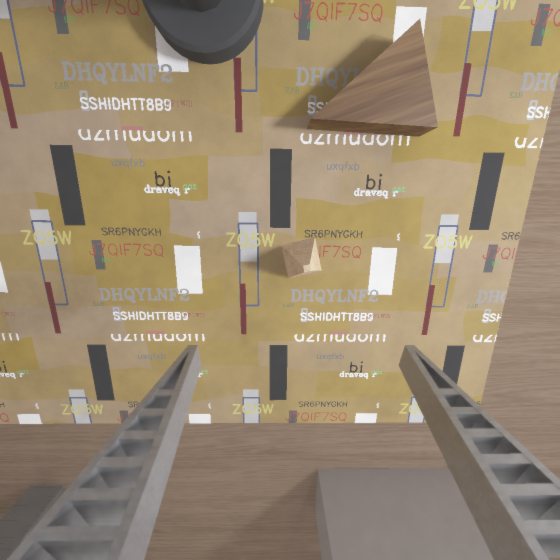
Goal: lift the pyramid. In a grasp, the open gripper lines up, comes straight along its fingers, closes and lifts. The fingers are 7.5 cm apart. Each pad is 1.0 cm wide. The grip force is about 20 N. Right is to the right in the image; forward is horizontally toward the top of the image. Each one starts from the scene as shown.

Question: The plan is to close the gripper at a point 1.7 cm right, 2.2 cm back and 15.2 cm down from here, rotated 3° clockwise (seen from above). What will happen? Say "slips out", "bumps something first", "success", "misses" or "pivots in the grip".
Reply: misses

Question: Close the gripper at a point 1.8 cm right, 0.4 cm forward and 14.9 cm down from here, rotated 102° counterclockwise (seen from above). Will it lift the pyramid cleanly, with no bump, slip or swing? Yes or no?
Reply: Yes

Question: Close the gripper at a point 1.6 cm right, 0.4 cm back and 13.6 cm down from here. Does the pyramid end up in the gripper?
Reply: No

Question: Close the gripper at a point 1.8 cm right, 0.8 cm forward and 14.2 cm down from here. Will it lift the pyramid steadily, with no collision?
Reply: Yes

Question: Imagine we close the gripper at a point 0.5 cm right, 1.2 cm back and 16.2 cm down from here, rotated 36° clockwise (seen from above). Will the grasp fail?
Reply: Yes

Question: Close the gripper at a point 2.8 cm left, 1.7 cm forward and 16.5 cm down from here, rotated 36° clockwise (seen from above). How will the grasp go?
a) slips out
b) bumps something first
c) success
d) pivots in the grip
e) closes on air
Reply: b

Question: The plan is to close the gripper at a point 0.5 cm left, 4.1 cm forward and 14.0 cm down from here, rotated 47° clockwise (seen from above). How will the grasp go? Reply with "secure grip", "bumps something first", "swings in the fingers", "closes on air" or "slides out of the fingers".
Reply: bumps something first

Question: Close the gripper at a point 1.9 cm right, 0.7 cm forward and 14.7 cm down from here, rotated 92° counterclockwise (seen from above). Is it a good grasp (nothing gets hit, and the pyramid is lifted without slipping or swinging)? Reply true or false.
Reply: true

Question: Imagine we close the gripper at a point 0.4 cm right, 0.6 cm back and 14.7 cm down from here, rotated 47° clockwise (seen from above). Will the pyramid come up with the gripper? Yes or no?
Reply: No

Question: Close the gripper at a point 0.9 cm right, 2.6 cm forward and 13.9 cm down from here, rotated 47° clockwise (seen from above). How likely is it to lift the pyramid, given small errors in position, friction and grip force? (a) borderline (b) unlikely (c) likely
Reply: a
